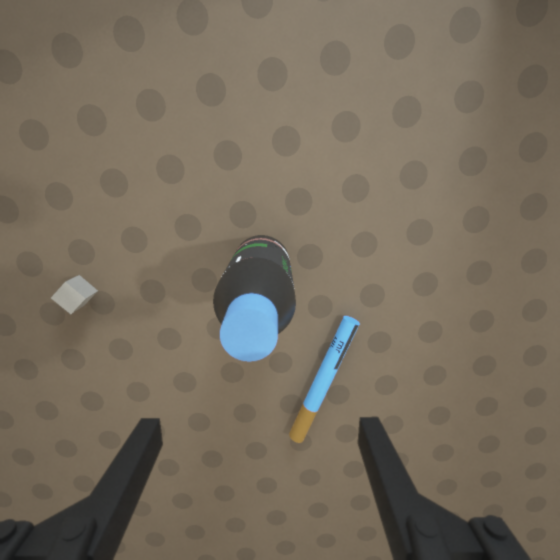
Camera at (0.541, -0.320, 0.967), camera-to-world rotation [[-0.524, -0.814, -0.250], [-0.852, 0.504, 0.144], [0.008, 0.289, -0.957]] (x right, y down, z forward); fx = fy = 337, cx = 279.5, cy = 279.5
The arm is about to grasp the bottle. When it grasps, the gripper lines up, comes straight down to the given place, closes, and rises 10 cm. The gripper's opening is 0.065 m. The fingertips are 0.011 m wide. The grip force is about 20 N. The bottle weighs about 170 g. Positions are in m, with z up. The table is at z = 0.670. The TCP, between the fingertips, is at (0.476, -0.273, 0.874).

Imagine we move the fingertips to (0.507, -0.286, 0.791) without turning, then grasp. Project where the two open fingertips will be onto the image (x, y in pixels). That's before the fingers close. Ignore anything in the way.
(196, 268) and (317, 268)

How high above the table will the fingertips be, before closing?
0.121 m

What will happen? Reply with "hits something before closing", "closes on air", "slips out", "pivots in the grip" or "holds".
closes on air
